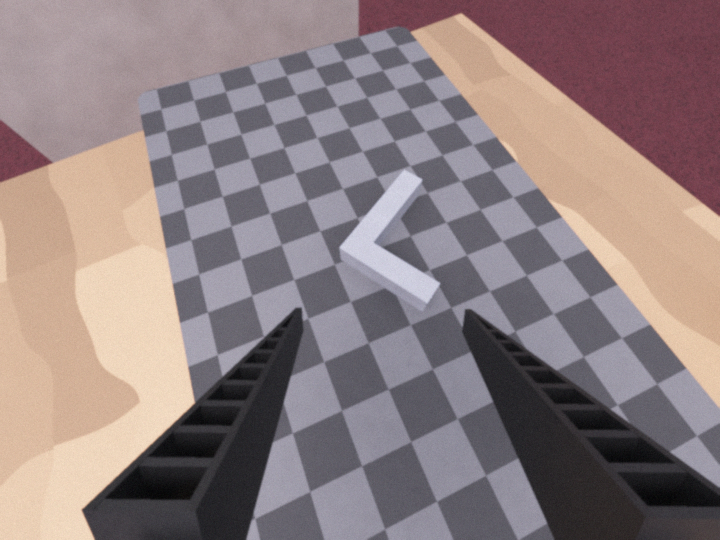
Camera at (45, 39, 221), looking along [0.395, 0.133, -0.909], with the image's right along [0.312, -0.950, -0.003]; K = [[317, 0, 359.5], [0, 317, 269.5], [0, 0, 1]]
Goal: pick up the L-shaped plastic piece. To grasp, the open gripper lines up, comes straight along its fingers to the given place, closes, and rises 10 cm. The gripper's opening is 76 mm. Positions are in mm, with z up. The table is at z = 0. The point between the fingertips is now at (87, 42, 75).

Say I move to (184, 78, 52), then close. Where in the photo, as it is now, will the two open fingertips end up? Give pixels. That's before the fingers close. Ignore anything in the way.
(314, 179) and (426, 180)

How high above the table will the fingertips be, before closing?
52 mm

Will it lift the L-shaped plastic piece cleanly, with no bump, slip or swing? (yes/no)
no
